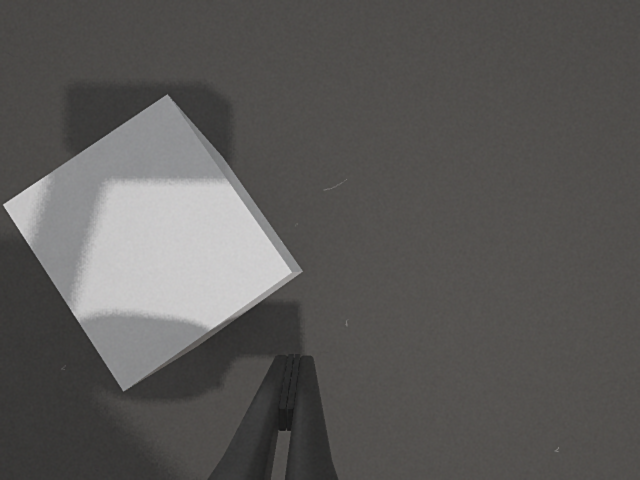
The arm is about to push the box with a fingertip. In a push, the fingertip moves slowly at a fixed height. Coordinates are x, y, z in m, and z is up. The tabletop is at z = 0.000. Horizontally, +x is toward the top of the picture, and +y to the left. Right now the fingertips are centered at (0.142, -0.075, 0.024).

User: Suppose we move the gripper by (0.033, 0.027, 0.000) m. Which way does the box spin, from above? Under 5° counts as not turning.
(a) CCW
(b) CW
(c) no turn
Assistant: c

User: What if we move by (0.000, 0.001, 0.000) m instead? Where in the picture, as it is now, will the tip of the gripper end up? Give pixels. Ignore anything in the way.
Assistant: (292, 363)

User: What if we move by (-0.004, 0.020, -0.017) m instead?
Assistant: (251, 362)

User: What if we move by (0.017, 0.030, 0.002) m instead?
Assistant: (215, 319)

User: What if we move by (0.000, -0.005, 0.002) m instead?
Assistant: (307, 364)

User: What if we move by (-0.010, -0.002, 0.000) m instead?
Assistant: (299, 388)

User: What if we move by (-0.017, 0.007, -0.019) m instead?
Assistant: (282, 392)
